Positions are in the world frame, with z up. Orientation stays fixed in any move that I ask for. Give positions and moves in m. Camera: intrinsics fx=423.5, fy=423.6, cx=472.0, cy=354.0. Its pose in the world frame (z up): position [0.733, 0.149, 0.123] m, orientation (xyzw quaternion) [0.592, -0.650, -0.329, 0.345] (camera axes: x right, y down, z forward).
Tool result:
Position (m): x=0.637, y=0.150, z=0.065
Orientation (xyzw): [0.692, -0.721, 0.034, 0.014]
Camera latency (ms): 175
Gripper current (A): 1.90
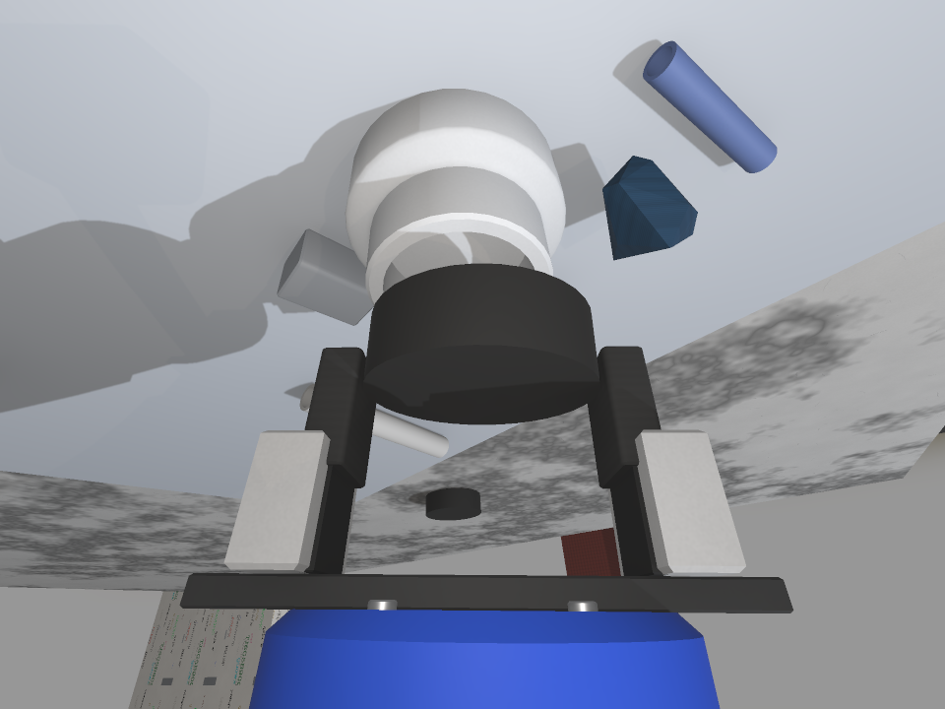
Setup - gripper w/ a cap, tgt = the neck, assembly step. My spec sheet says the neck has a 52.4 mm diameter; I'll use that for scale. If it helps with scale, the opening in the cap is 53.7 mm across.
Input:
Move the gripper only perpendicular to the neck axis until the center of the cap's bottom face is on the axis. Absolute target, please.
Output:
x=0.640, y=0.155, z=0.065
